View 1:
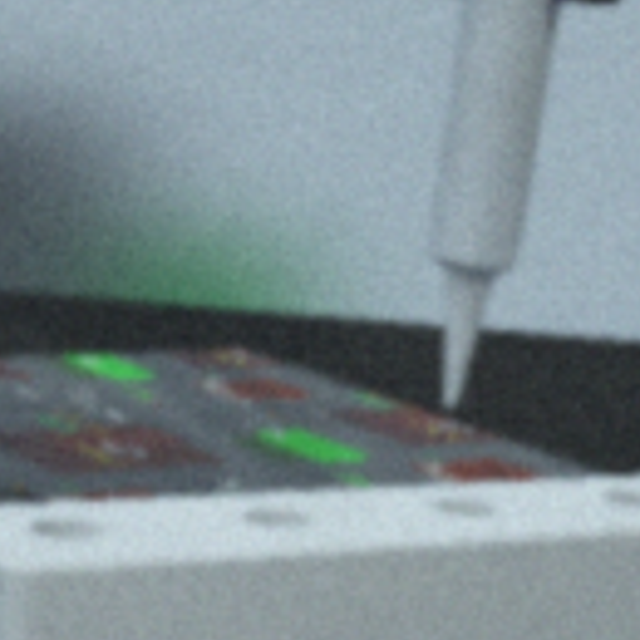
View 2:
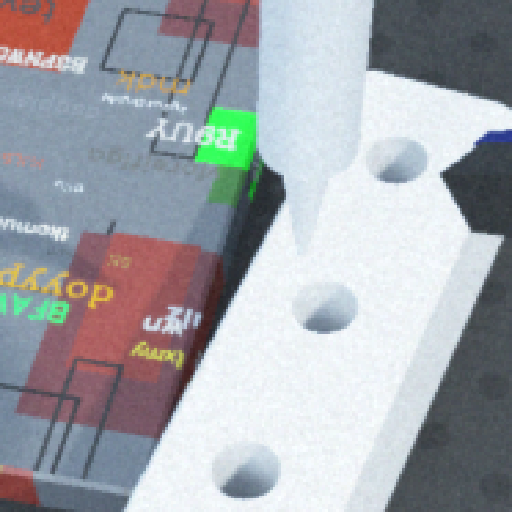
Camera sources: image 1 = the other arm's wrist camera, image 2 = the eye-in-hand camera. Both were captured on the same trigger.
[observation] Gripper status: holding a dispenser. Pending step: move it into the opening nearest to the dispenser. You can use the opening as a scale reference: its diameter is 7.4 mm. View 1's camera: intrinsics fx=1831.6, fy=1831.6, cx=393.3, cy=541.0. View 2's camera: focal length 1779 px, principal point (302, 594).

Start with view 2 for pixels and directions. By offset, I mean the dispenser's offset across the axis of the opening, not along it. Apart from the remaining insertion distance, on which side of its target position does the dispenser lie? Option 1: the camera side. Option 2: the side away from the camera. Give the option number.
1
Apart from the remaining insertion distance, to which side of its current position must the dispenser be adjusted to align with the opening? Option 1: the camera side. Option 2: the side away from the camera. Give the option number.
2
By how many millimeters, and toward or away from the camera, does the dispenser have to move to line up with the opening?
1.6 mm away from the camera.
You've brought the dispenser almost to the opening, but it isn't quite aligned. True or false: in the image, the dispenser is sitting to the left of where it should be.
True
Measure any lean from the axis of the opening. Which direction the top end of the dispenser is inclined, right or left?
It is inclined to the right.
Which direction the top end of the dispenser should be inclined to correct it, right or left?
It should be inclined to the left.
